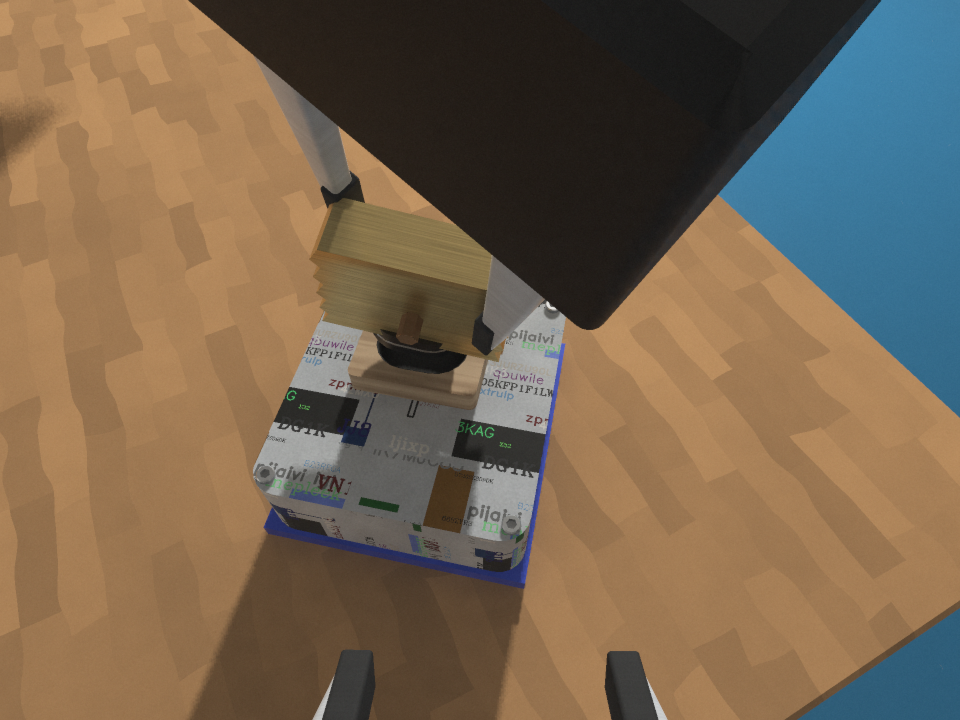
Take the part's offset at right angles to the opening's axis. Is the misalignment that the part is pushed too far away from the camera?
Yes
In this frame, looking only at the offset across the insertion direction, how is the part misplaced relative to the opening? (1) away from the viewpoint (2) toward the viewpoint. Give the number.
1
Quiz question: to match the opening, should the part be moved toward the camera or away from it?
Toward it
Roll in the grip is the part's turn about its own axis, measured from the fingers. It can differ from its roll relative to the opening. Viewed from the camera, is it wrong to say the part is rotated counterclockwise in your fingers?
No
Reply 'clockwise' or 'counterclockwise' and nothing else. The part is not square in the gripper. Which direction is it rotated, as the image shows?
counterclockwise
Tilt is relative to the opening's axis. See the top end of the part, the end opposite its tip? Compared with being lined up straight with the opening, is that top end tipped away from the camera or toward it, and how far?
Toward the camera, 12 degrees.
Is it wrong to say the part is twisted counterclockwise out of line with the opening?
No
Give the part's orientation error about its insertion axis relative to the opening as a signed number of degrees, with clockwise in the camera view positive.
-2°
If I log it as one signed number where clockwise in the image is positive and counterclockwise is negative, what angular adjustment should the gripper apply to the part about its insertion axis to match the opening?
2°
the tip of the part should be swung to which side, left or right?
right
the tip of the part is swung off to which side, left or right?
left
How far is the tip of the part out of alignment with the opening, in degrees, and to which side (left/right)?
6 degrees, left
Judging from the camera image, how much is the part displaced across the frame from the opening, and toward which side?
1.4 mm toward the left
